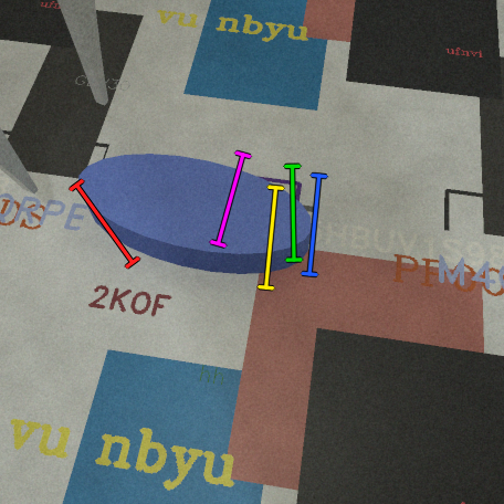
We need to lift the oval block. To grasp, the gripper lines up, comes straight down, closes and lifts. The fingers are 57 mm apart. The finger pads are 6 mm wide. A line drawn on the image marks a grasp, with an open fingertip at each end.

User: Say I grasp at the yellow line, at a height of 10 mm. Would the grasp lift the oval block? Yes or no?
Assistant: Yes
